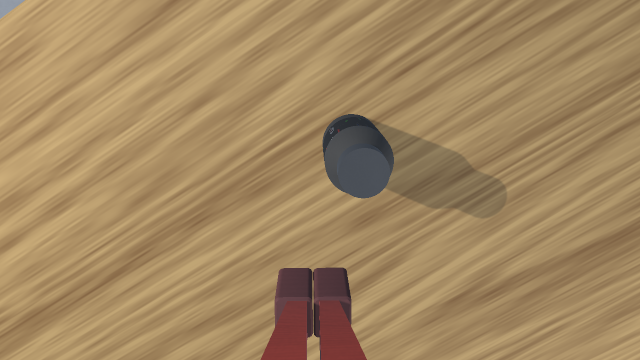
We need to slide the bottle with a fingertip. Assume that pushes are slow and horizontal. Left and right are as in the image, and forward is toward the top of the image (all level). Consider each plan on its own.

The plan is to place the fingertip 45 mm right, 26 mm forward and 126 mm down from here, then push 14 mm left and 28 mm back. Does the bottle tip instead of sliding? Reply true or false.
true

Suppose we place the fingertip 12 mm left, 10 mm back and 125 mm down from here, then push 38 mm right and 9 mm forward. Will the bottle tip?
Yes

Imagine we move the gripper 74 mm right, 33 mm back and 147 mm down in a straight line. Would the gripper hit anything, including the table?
No

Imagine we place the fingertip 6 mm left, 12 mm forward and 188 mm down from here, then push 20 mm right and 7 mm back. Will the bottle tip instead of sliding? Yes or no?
No

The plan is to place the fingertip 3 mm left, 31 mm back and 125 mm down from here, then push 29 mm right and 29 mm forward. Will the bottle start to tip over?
Yes.
